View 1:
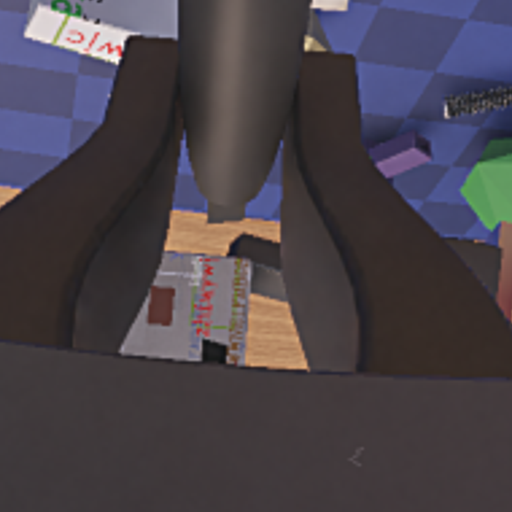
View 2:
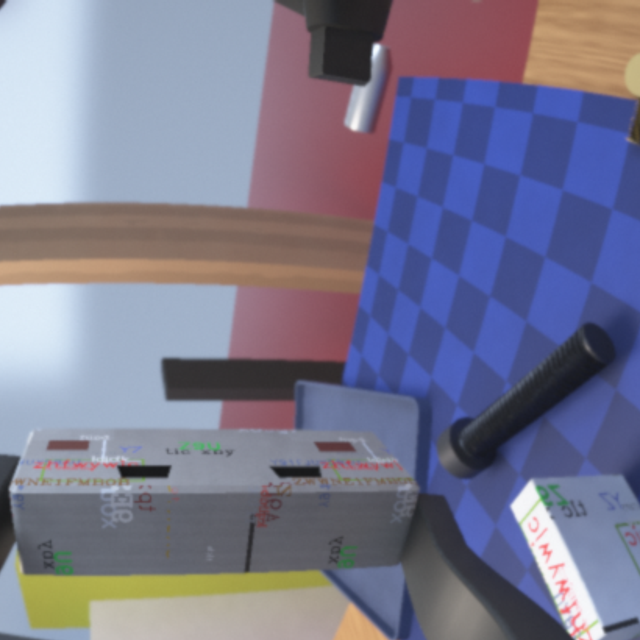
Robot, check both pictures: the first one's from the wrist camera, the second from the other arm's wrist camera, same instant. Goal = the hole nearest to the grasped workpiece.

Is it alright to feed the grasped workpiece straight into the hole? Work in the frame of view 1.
Yes. It's lined up and straight, so slide it straight in.
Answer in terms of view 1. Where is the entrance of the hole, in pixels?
(213, 363)
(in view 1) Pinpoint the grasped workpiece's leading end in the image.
(227, 193)
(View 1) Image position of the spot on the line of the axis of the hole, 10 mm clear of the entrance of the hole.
(214, 346)
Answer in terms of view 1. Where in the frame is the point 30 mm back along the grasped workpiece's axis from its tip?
(239, 61)
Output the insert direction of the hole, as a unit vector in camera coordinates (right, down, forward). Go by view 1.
[-0.05, 0.64, 0.77]
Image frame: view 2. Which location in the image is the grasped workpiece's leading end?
(341, 80)
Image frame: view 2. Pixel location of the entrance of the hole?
(297, 471)
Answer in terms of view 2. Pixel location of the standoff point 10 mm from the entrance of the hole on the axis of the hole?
(304, 422)
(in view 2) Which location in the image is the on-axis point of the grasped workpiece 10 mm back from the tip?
(345, 24)
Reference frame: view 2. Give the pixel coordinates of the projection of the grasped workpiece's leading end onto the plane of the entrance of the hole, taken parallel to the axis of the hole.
(297, 471)
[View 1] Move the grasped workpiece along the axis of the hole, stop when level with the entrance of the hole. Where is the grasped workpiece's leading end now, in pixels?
(213, 363)
